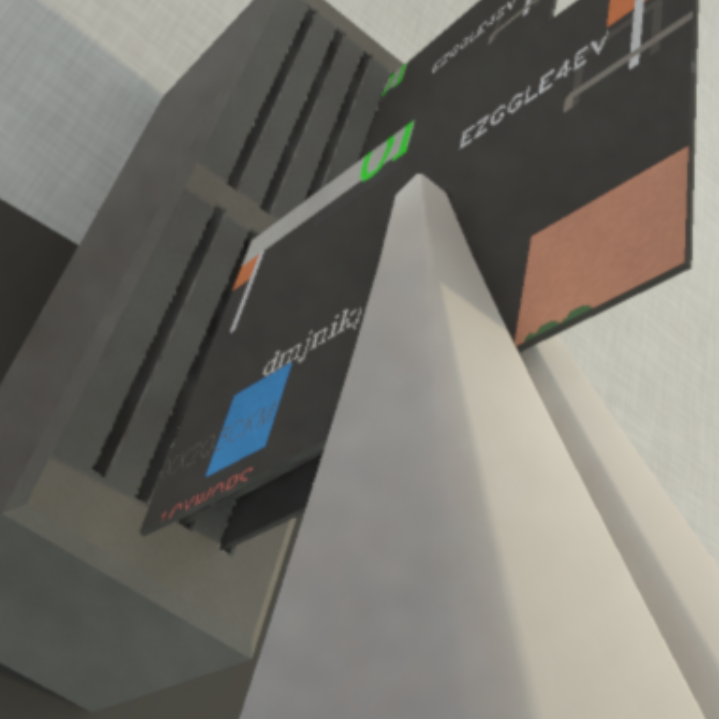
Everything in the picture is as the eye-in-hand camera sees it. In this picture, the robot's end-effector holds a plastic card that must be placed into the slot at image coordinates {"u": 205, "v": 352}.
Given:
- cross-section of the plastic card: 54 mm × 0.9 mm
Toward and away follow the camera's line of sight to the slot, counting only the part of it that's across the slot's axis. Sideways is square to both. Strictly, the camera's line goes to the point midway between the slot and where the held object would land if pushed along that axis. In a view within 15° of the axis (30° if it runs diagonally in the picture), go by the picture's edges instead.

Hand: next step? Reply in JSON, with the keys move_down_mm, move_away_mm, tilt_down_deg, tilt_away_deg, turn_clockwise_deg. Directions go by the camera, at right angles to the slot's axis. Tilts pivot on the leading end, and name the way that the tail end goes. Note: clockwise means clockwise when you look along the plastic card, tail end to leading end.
{"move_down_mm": -2.4, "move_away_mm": 11.0, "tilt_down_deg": -2, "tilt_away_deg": -2, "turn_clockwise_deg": 1}
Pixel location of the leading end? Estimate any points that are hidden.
x=203, y=373
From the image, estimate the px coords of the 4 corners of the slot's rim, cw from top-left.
x=251, y=230, x=259, y=236, x=149, y=500, x=138, y=493
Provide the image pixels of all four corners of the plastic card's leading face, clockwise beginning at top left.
x=249, y=247, x=253, y=250, x=146, y=528, x=141, y=524
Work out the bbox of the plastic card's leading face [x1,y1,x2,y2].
[141, 247, 253, 528]
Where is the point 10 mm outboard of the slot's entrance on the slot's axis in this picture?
x=238, y=328
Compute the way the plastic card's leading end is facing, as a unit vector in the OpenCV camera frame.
[-0.60, 0.43, 0.68]
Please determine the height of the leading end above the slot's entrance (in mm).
11
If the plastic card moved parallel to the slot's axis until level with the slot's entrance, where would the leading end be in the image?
x=167, y=397
